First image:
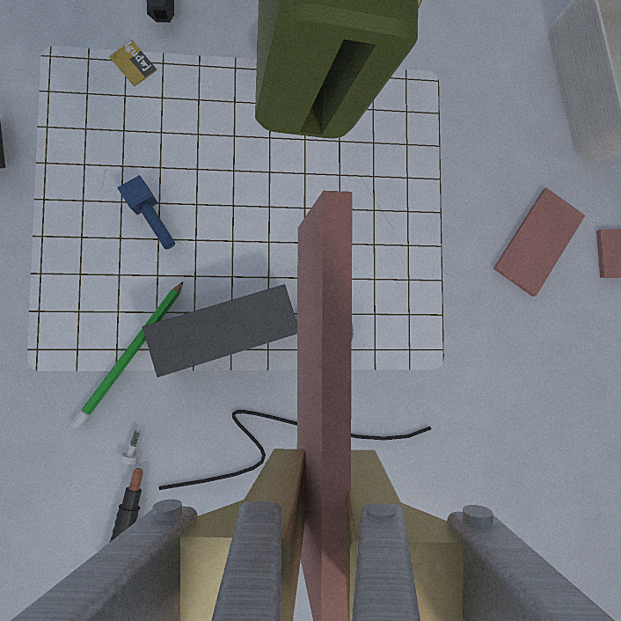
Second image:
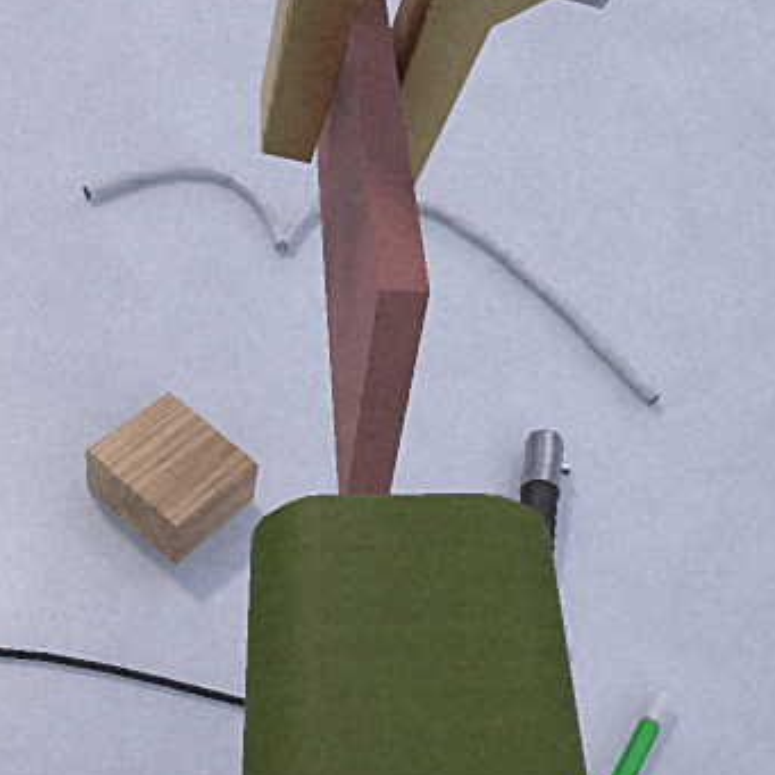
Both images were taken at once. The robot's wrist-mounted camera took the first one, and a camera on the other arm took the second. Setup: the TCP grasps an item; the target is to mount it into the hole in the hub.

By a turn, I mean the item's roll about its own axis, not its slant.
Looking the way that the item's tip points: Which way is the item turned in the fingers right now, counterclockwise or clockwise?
clockwise

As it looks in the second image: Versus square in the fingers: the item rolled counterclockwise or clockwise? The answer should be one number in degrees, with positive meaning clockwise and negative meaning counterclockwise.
-10
